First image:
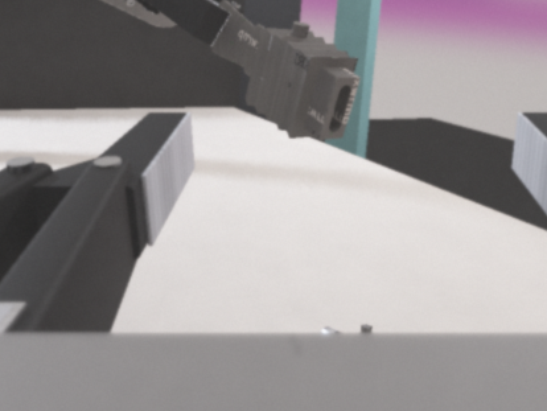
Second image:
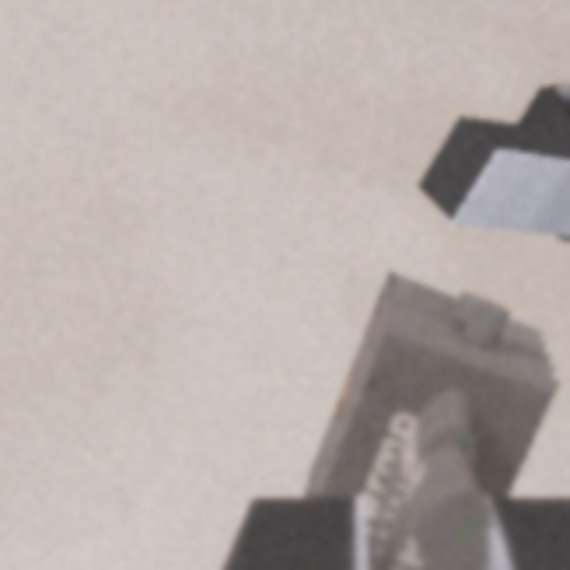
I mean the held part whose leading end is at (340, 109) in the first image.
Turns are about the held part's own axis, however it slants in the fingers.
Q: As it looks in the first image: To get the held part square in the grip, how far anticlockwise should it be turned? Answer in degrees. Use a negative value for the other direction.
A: -21
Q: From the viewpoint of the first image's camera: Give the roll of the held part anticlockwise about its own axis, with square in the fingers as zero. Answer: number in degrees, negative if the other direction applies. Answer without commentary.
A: 21
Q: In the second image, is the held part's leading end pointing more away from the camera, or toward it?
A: Away
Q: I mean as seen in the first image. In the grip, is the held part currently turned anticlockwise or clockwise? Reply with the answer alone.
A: Anticlockwise
